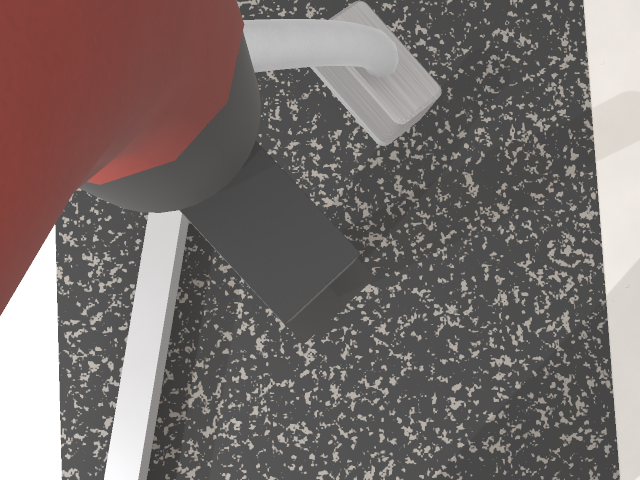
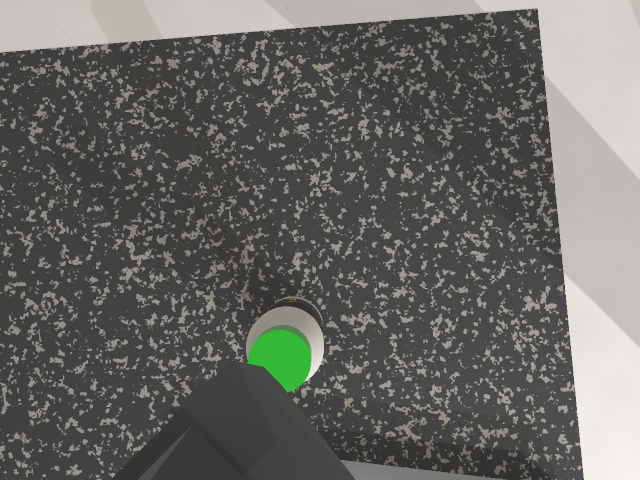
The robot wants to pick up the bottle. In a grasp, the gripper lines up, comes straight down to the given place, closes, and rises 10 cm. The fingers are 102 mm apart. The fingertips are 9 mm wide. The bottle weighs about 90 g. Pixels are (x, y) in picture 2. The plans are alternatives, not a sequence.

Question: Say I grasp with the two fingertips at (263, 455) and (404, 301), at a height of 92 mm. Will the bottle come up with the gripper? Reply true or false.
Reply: false

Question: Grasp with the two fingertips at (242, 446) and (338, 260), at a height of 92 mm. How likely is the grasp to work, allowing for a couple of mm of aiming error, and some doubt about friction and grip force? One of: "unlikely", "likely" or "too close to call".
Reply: likely

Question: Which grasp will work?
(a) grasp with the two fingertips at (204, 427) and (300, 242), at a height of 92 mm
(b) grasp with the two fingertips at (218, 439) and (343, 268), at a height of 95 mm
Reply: (b)

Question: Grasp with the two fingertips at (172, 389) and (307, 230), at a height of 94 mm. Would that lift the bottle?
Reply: No.

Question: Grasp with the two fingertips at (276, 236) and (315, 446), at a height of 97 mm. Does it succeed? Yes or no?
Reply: Yes

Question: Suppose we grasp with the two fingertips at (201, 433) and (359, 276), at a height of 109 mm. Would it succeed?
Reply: Yes.

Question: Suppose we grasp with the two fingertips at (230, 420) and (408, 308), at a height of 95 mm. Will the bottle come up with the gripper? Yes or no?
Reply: No
